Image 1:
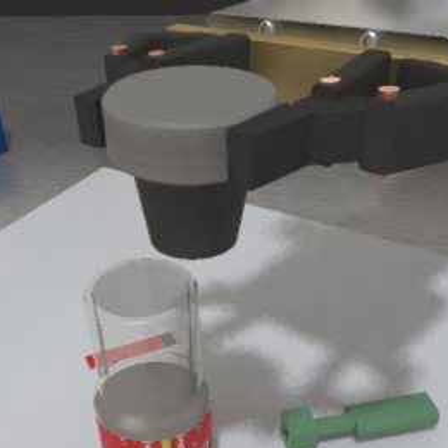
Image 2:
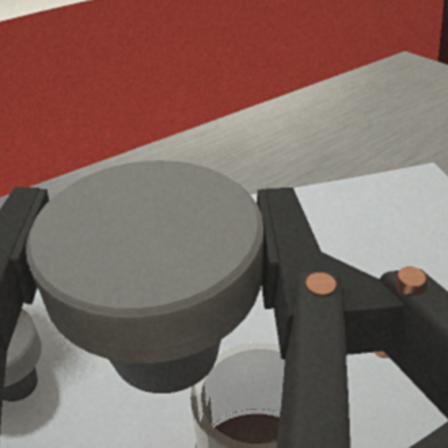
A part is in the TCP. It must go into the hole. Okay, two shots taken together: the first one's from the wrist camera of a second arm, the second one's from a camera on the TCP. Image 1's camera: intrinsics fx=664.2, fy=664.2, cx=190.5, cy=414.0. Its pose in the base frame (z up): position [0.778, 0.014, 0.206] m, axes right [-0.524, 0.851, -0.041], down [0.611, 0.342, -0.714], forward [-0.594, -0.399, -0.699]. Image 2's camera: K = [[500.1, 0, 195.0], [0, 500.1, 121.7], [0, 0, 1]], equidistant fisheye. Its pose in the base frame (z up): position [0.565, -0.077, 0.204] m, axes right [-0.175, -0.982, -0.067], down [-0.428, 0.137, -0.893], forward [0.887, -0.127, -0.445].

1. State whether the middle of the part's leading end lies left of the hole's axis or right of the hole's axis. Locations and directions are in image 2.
Left
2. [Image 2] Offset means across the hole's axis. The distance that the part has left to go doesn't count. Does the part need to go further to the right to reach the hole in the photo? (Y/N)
Y
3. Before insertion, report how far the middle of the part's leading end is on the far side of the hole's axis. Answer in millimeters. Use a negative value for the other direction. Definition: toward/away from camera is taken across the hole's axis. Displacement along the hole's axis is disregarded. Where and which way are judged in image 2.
-2
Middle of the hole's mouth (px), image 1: (140, 288)
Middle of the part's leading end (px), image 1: (193, 237)
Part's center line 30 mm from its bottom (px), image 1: (191, 127)
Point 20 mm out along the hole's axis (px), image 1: (133, 231)
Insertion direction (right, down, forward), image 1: [0.04, 0.71, 0.70]
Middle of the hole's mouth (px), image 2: (259, 393)
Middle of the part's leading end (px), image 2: (164, 349)
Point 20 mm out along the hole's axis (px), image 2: (261, 349)
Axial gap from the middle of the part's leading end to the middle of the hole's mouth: 25 mm
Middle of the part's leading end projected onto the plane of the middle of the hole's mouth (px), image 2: (175, 404)
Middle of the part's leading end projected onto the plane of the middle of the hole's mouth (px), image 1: (196, 310)
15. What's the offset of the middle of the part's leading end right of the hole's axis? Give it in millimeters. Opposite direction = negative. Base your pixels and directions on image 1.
17
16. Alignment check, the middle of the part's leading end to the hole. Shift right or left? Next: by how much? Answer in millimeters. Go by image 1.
Left, 17 mm
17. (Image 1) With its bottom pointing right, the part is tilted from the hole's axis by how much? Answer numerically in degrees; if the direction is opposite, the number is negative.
-1
